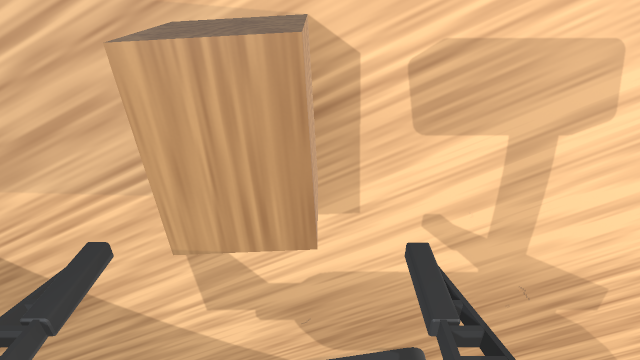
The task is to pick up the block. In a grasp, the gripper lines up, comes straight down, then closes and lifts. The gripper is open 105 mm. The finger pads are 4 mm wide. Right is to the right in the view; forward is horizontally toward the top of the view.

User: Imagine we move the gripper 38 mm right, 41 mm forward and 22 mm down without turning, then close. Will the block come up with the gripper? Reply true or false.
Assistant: false

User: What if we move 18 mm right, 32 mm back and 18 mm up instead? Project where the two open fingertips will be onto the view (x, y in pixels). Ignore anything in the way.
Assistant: [162, 351] and [453, 351]

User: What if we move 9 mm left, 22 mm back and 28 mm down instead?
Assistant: [137, 246] and [367, 246]

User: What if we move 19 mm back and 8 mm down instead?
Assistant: [135, 273] and [395, 273]

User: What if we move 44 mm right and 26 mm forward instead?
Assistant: [225, 187] and [550, 187]

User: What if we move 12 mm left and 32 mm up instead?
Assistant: [10, 325] and [385, 325]

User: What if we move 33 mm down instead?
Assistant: [150, 199] and [389, 199]

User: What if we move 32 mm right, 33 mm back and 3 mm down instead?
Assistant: [216, 306] and [471, 306]
